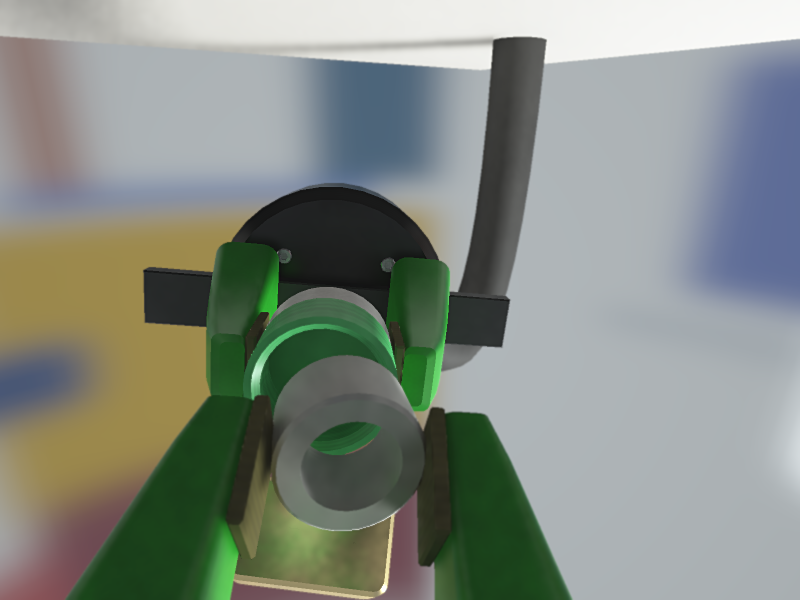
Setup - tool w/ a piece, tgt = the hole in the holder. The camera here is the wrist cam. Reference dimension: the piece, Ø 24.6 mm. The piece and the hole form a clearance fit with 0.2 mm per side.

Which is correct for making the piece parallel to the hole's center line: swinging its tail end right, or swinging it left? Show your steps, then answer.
Leading end at (341, 417)
10 mm back along its center line: (348, 447)
If it were straight, that would be at (340, 446)
The difference has a component of 7.5 px right
At about 6.07 px/mm, that's 7.5 / 6.07 = 1.2 mm
Its tail end leans asin(1.2 / 10) = 7° that way, so its leading end points left
Final answer: Left
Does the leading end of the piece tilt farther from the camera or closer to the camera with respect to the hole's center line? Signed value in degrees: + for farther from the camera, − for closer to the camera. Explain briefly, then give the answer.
Leading end at (341, 417)
10 mm back along its center line: (348, 447)
If it were straight, that would be at (340, 446)
The difference has a component of 0.2 px farther from the camera
At about 5.39 px/mm, that's 0.2 / 5.39 = 0.0 mm
Its tail end leans asin(0.0 / 10) = 0° that way
Final answer: 0
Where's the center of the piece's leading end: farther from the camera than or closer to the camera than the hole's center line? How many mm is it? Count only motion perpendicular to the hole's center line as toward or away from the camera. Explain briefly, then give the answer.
Leading end at (341, 417), hole at (321, 389)
Gap along the axis ≈ 9.4 mm
Pushed straight in, it lands at (342, 394)
Its miss has a component of 3.3 px farther from the camera
Scale that way ≈ 4.54 px/mm
Offset = 3.3 / 4.54 = 0.7 mm
Final answer: Farther, 0.7 mm
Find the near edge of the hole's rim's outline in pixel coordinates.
(326, 331)
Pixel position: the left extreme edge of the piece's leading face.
(273, 417)
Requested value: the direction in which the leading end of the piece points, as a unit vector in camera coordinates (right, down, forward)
[-0.21, -0.27, 0.94]
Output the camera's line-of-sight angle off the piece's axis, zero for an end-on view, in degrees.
30°
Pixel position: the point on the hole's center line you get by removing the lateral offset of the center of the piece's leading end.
(319, 412)
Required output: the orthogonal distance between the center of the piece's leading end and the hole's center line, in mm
4.3 mm
